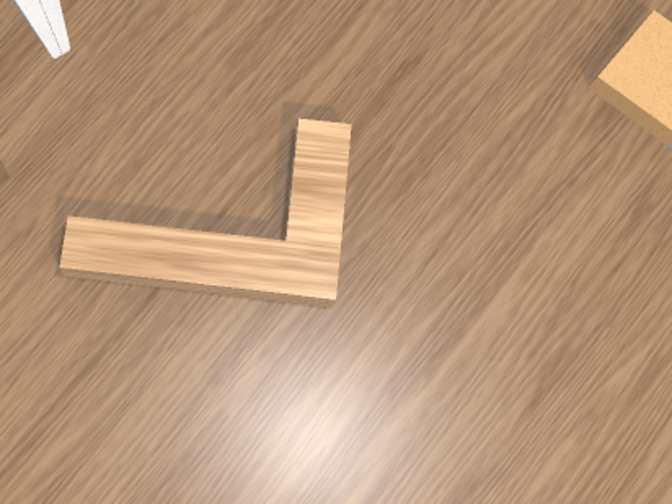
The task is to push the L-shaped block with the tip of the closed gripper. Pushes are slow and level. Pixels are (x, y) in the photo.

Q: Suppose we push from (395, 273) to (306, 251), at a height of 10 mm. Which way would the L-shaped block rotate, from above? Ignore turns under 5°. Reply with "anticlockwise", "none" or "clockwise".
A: none
